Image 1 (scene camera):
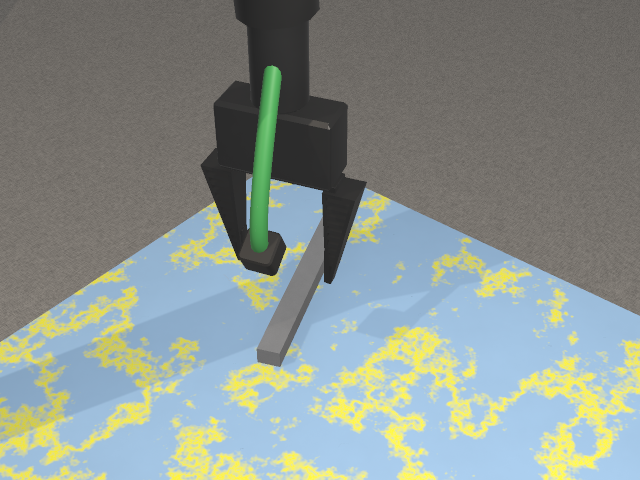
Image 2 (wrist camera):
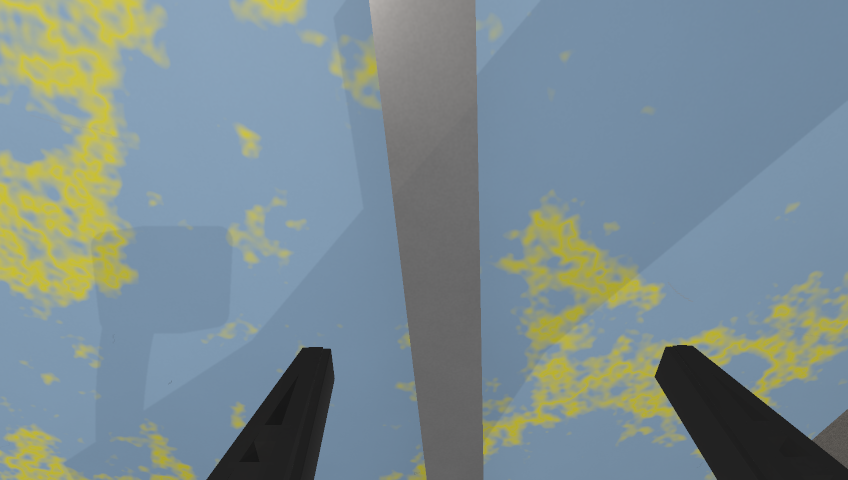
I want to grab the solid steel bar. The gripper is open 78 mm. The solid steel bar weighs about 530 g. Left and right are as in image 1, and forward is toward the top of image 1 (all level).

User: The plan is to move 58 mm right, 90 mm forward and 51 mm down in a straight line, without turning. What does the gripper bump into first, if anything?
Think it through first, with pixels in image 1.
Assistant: Path of the gripper's tip: (285, 268) to (346, 249)
Height above the table: 37 mm to -14 mm
After 87 mm, a finger hits the table at (292, 247).
Answer: The table
